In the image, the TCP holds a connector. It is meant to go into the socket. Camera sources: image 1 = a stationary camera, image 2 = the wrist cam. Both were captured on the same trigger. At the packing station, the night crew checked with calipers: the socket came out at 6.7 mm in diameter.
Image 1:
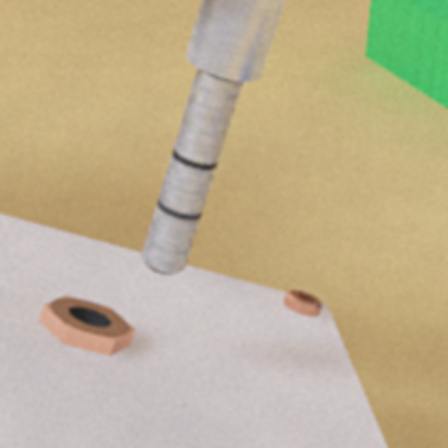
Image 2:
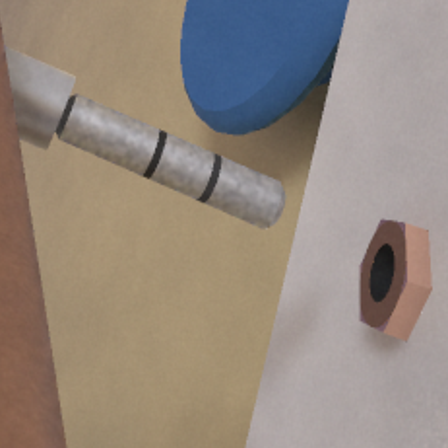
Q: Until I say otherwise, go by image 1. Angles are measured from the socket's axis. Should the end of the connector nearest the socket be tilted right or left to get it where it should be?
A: left
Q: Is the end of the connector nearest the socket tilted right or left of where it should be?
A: right
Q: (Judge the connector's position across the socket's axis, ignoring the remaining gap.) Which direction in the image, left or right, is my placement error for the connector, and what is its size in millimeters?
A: Right, 7.5 mm
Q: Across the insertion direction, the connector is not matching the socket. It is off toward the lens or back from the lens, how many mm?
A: Toward the lens, 2.1 mm.
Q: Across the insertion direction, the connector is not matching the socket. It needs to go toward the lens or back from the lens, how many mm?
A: Back from the lens, 2.1 mm.
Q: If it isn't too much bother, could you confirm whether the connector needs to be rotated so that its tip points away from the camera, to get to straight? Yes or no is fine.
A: No
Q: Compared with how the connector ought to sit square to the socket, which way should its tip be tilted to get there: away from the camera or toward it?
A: Toward it
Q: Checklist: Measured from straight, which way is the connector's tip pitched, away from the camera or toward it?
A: The tip is pitched 4.9° away from the camera.
